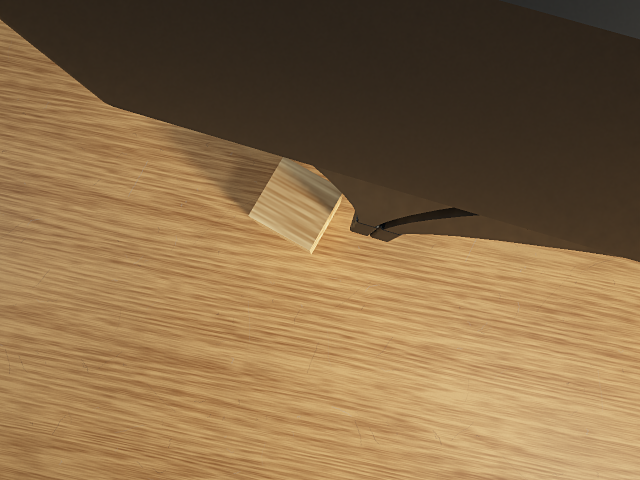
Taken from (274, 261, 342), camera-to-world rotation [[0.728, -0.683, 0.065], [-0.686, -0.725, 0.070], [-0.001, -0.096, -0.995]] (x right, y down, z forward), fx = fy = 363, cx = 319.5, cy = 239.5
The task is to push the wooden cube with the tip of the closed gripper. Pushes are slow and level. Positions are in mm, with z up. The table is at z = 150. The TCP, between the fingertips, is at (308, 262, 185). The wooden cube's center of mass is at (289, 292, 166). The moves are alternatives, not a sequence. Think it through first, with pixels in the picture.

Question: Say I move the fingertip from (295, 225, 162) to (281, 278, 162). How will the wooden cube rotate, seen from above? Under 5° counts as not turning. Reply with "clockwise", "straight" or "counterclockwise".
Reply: Center of mass: (298, 209)
Path: (400, 298) to (306, 240)
Looking along the push, its line passes 11 mm left of the center of mass.
Pushing on the left turns it clockwise.
Answer: clockwise

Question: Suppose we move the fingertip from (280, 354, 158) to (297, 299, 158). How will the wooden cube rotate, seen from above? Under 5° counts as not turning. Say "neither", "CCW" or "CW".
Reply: Center of mass: (298, 209)
Path: (205, 137) to (301, 191)
Looking along the push, its line passes 10 mm left of the center of mass.
Pushing on the left turns it clockwise.
Answer: CW

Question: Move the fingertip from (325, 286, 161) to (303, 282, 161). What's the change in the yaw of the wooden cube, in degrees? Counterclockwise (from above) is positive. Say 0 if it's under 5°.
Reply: Center of mass: (298, 209)
Path: (358, 170) to (333, 206)
Looking along the push, its line passes 13 mm left of the center of mass.
Pushing on the left turns it clockwise.
Answer: -21

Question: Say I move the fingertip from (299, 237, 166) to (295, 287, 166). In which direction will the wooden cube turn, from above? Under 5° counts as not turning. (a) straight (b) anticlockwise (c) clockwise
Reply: Center of mass: (298, 209)
Path: (390, 276) to (315, 207)
Looking along the push, its line passes 6 mm right of the center of mass.
Pushing on the right turns it counterclockwise.
Answer: b

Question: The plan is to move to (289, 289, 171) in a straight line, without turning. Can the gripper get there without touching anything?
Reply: Path of the gripper's tip: (373, 219) to (302, 211)
Height above the table: 35 mm to 21 mm
After 10 mm, a finger hits the wooden cube at (338, 196).
Answer: No

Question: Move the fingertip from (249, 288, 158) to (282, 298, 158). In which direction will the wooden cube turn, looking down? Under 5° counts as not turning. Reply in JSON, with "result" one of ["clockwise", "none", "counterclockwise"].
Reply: Center of mass: (298, 209)
Path: (248, 270) to (282, 212)
Looking along the push, its line passes 8 mm left of the center of mass.
Pushing on the left turns it clockwise.
Answer: {"result": "clockwise"}
